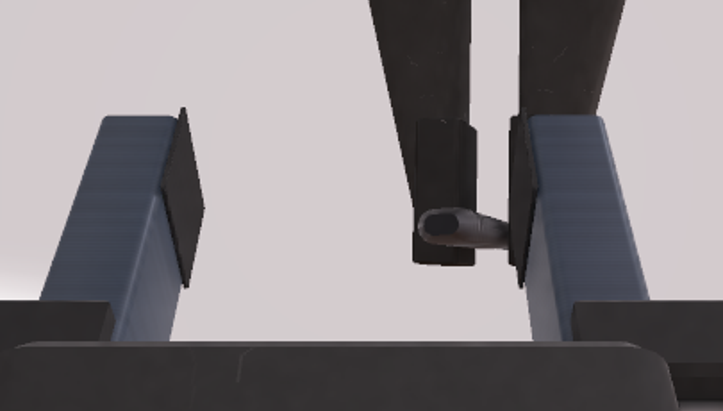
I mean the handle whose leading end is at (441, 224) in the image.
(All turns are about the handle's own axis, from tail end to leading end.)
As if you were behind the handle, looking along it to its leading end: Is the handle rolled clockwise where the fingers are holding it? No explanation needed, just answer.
yes
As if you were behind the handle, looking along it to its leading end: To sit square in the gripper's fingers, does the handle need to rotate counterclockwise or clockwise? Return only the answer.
counterclockwise
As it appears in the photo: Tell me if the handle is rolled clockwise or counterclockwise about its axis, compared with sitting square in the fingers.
counterclockwise
